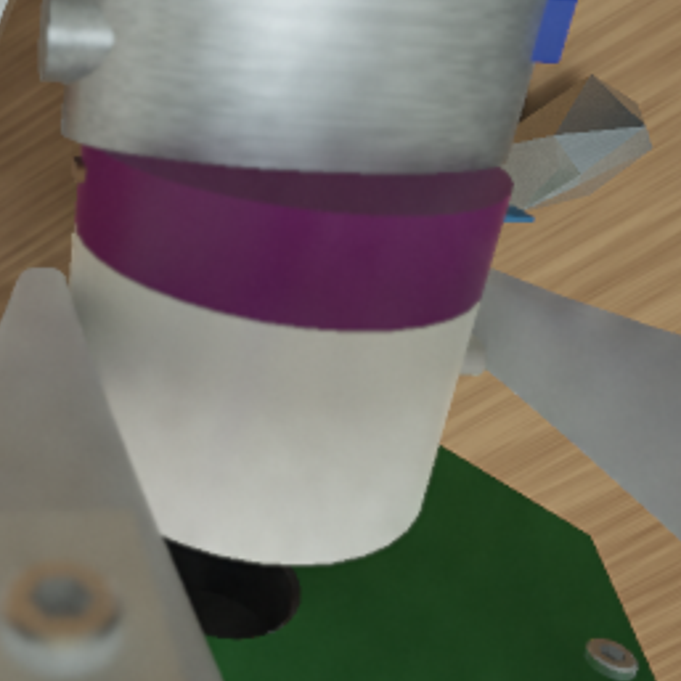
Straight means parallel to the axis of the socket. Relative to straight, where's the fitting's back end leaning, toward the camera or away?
It's leaning toward the camera.

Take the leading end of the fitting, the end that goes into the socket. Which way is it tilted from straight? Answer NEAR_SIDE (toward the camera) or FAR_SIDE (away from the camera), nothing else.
FAR_SIDE

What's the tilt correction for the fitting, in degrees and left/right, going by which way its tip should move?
2° right
